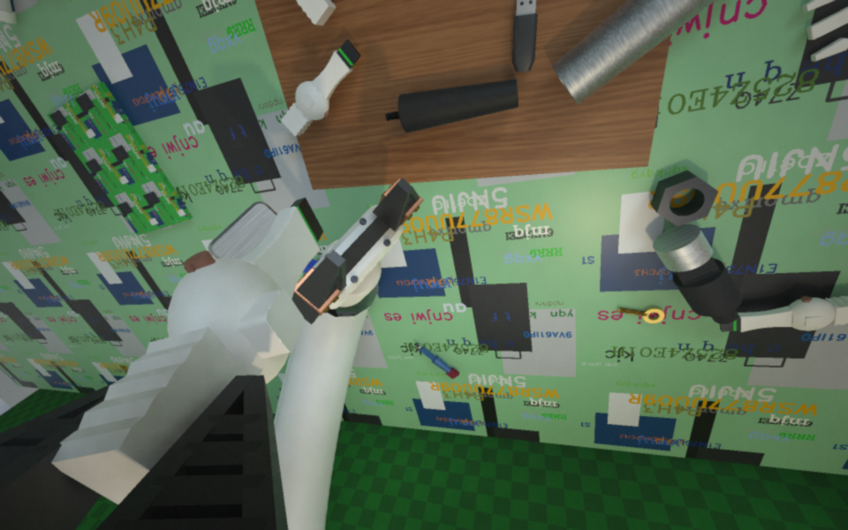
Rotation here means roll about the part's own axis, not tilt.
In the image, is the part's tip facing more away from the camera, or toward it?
away

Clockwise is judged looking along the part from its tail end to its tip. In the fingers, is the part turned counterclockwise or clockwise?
counterclockwise

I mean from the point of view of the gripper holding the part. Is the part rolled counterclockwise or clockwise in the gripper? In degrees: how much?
17° counterclockwise

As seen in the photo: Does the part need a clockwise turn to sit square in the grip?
yes
